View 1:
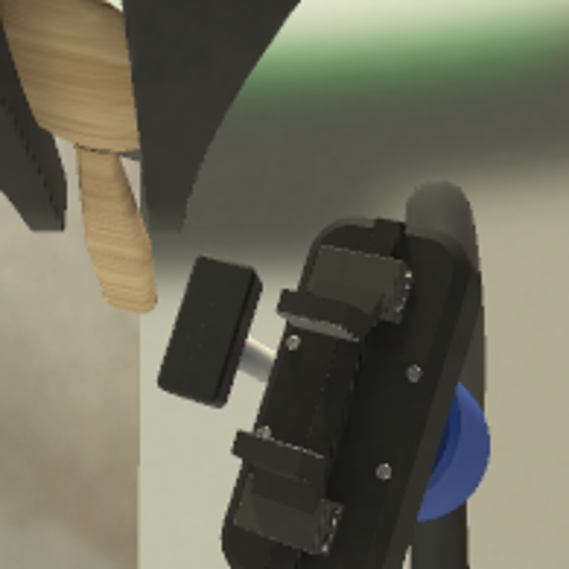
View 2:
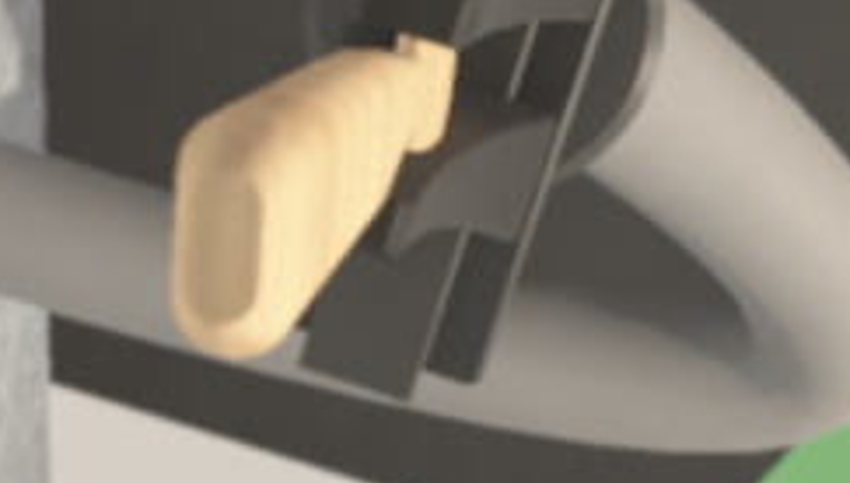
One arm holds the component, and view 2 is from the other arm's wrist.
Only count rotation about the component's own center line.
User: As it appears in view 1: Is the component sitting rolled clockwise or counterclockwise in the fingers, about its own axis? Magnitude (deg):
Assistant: 13° clockwise

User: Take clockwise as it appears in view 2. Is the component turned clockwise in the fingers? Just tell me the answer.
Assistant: No

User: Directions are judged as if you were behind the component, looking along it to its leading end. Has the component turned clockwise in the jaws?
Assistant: Yes

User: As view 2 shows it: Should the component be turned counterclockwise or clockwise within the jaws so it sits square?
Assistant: Clockwise
